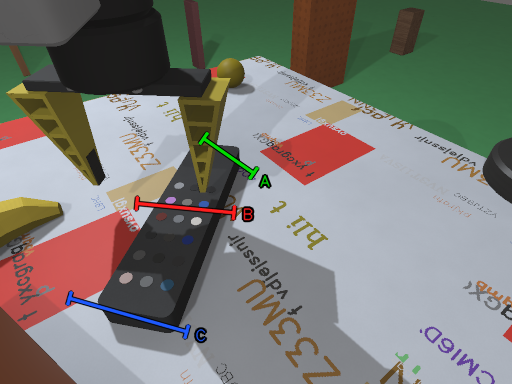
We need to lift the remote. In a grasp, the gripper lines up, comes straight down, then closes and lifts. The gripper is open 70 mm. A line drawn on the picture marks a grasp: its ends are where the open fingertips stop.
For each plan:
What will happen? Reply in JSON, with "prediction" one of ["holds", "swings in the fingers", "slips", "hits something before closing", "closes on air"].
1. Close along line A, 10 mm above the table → {"prediction": "slips"}
